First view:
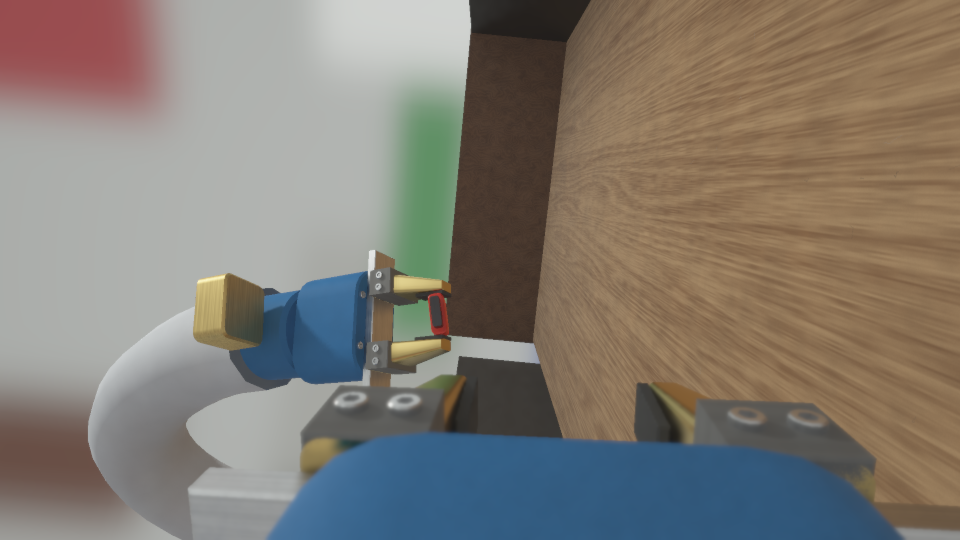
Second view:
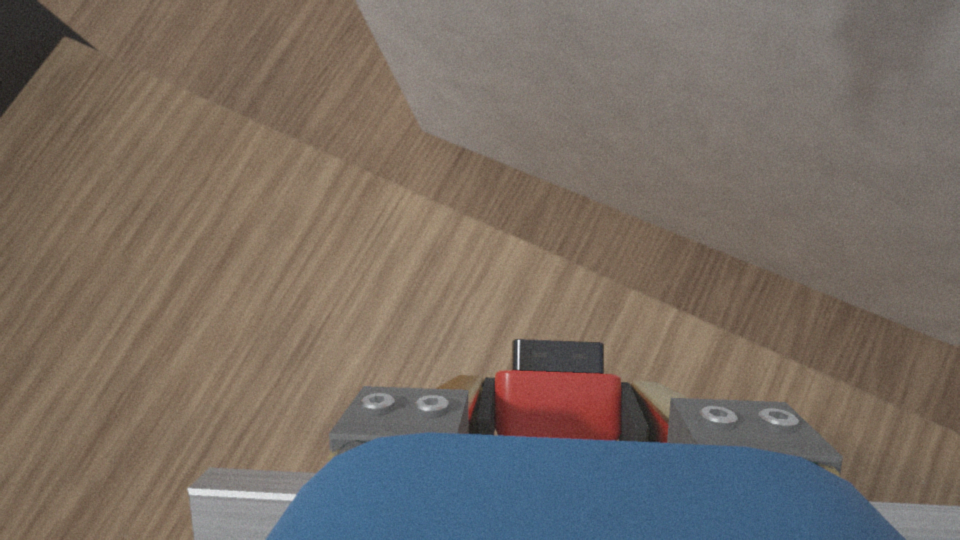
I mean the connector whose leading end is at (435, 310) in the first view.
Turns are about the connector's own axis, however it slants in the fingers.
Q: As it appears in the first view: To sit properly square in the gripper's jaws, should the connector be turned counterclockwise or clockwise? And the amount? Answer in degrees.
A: clockwise, 7°
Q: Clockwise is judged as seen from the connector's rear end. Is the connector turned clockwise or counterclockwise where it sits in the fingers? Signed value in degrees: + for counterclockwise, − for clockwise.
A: -7
